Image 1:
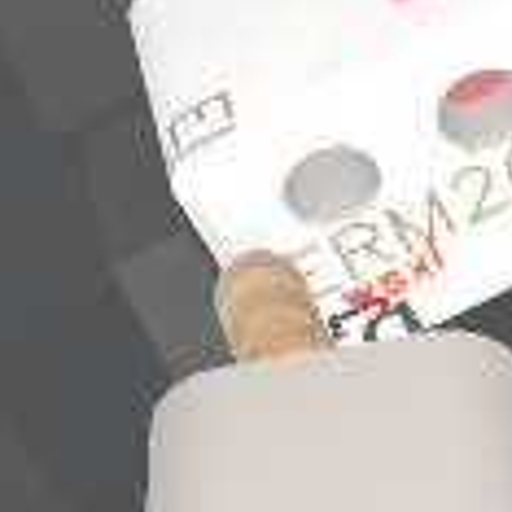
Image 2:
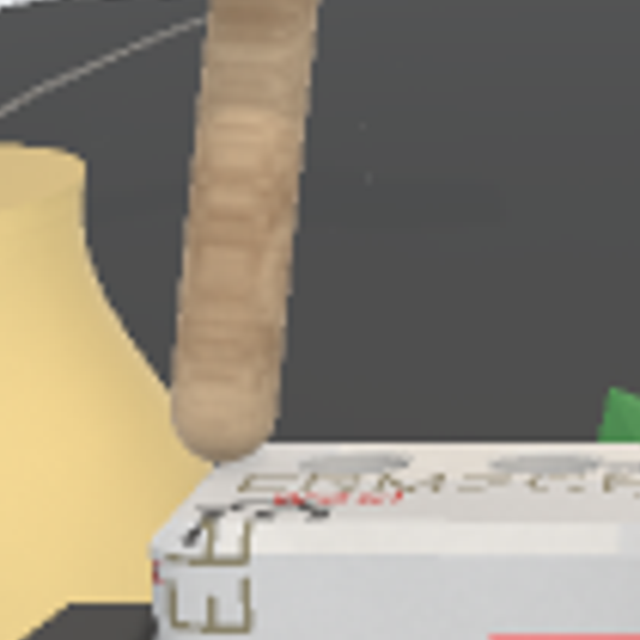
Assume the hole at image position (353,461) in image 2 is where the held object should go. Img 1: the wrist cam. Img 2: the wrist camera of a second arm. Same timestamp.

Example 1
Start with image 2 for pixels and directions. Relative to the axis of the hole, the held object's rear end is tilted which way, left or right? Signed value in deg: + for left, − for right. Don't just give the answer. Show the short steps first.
Tip at (219, 462)
20 mm back along its center line: (247, 153)
If it were straight, that would be at (209, 153)
The difference has a component of 37.3 px right
At about 15.55 px/mm, that's 37.3 / 15.55 = 2.4 mm
Its rear end leans asin(2.4 / 20) = 7° that way, so its tip points left
Answer: -7
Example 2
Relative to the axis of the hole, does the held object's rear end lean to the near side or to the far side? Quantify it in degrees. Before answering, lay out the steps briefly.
If it were straight, the held object would be seen about 78° from end-on
It's seen about 84° from end-on
Its rear end leans 84 - 78 = 6° to the far side, so its tip points to the near side
Answer: Far side, 6 degrees
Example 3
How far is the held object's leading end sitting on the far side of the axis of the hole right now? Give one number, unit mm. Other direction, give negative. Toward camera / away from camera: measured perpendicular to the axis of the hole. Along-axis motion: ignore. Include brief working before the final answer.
Image 2: tip at (219, 462), hole at (353, 461)
Image 1: tip at (252, 273), hole at (332, 189)
Let g be the gap along the axis, d the offset away from image 2's camera, and s the offset to the right in image 2
s ≈ -8.9 mm
In image 2 it looks 0.2 mm out along the axis: 0.98 g + 0.21 d + 0.01 s = 0.2
In image 1 it looks 4.0 mm out along the axis: 0.64 g - 0.72 d - 0.25 s = 4.0
Solving: g = 0.7 mm, d = -1.9 mm
Answer: -1.9
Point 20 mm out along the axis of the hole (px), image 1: (394, 371)
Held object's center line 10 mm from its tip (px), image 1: (281, 344)
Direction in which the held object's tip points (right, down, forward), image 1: [-0.20, -0.36, 0.91]
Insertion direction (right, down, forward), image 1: [-0.17, -0.51, 0.84]
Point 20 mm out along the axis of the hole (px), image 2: (347, 157)
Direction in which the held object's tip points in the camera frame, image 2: [-0.11, 0.97, 0.20]
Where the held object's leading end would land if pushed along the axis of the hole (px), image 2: (219, 472)
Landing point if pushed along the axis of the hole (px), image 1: (250, 268)
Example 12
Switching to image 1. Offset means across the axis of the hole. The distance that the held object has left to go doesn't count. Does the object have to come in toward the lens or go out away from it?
in
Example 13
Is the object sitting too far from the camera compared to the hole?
Yes
